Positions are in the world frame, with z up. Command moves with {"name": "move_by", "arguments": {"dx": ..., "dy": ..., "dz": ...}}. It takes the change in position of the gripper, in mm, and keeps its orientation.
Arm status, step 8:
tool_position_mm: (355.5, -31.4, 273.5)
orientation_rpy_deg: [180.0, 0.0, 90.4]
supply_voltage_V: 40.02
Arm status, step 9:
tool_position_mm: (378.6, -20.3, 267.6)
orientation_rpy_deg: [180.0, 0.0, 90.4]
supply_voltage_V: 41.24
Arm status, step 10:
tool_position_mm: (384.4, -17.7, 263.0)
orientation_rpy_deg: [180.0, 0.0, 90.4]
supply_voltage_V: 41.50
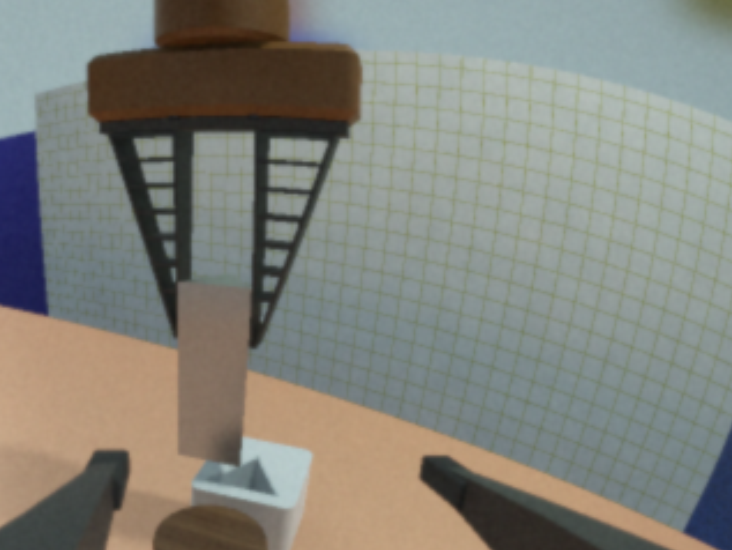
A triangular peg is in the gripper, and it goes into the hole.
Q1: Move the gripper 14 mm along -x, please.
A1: {"name": "move_by", "arguments": {"dx": -14.0, "dy": 0.0, "dz": 0.0}}
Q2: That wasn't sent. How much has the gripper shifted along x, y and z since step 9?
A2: (5.8, 2.6, -4.6)
